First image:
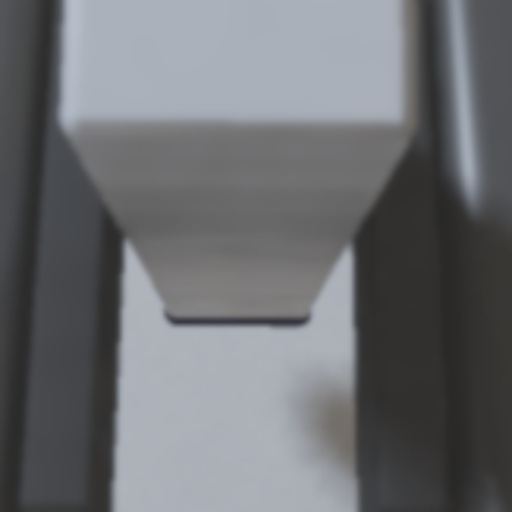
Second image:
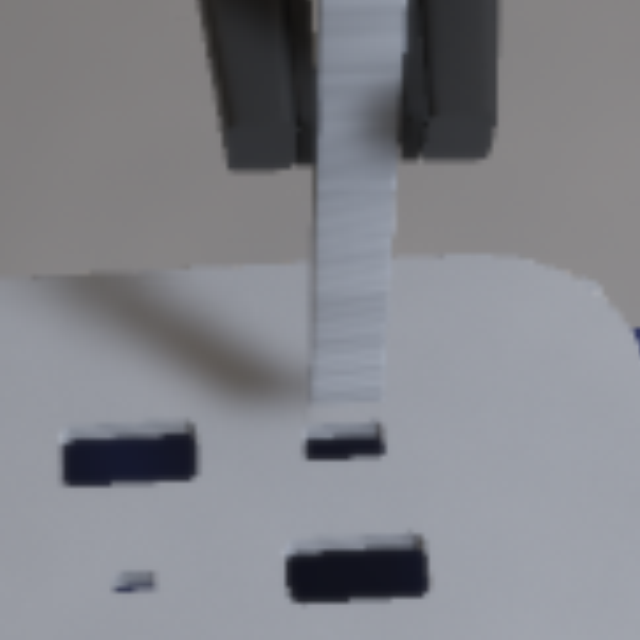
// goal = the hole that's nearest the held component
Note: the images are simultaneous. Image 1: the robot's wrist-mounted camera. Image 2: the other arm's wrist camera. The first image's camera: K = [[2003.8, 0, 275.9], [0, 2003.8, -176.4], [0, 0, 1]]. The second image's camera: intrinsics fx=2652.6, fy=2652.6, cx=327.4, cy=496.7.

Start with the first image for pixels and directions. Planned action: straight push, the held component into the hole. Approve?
Yes. It's lined up and straight, so guide it straight in.
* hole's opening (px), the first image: (238, 285)
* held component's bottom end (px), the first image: (238, 282)
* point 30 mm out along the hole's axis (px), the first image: (239, 241)
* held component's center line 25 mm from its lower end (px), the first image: (238, 243)
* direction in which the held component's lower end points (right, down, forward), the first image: [-0.02, 0.29, 0.96]
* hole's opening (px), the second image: (343, 441)
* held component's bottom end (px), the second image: (345, 391)
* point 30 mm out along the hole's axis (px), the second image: (349, 280)
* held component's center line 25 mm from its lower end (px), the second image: (350, 252)
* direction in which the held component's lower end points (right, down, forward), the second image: [-0.02, 0.56, 0.83]
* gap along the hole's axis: 9.2 mm
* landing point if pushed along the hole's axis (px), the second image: (343, 437)
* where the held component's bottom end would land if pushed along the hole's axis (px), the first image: (238, 292)
